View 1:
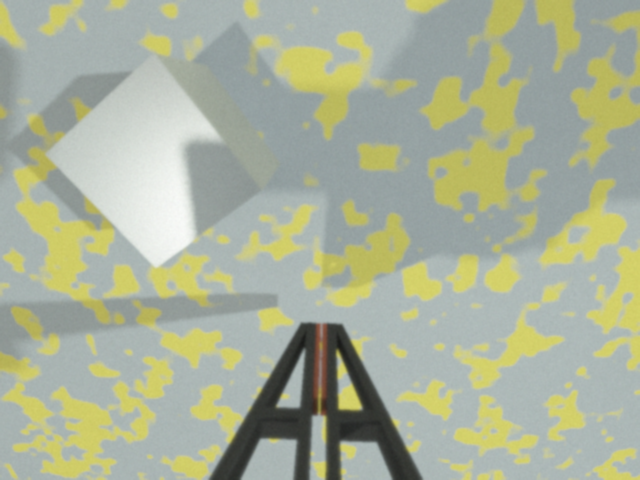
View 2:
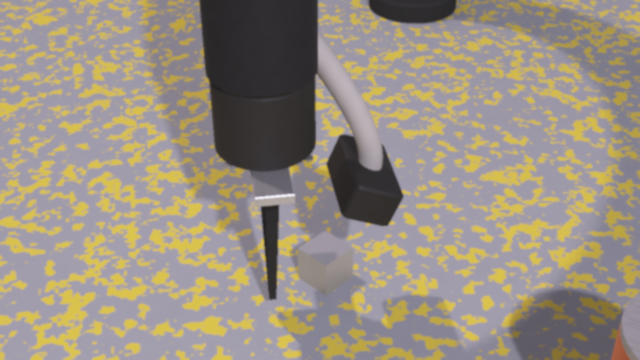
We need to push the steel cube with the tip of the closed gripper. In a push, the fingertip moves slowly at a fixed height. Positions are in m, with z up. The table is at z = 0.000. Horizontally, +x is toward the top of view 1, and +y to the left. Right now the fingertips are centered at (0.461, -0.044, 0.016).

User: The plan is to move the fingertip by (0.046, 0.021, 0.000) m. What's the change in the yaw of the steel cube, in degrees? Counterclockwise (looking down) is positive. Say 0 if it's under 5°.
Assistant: 38
